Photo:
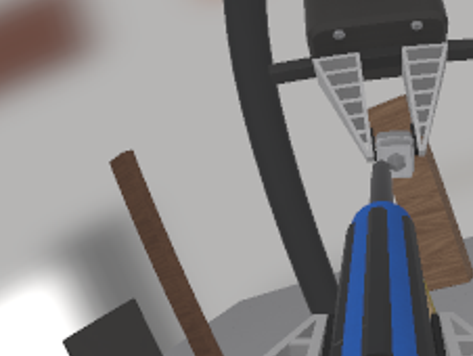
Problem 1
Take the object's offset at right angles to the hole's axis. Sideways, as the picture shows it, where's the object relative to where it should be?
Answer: Too far left
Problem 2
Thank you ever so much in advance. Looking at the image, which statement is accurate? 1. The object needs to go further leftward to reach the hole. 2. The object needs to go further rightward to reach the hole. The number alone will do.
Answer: 2
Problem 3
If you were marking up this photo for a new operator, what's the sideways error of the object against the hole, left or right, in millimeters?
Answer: Left, 6 mm
